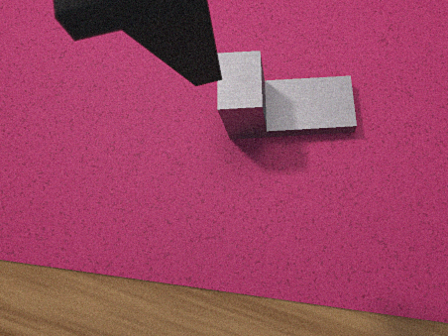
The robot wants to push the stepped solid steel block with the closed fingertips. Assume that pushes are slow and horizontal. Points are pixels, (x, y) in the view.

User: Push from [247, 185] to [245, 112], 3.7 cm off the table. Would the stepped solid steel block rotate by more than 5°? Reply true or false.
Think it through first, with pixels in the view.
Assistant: In the view, it goes mostly up.
The center of mass is at [267, 100]. Projected to the push's height, it's at [265, 87].
The push's line passes left of the center of mass.
Pushing up, left of the center of mass, turns it clockwise.
Answer: true
